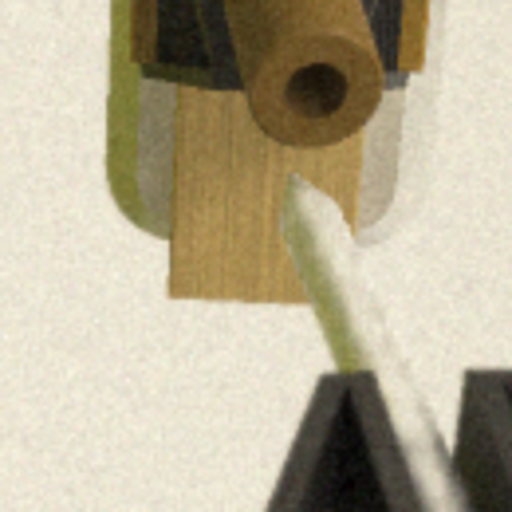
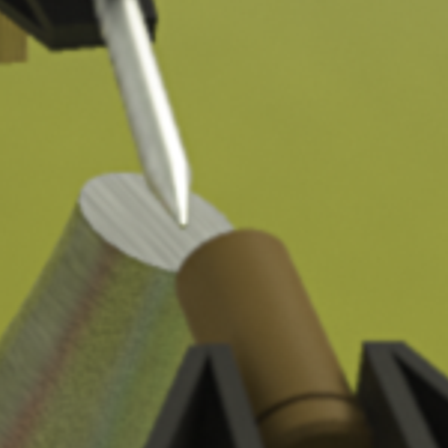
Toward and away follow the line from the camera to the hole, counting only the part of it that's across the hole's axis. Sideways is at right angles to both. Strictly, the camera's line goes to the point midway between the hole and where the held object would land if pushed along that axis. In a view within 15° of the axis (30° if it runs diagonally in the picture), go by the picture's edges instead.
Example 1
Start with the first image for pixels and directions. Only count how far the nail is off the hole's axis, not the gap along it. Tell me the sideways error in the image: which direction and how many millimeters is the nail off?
Left, 3.5 mm
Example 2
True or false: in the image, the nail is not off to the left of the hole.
False
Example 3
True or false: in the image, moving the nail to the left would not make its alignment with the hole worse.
False
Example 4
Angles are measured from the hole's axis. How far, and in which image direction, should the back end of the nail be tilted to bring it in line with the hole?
4° to the left
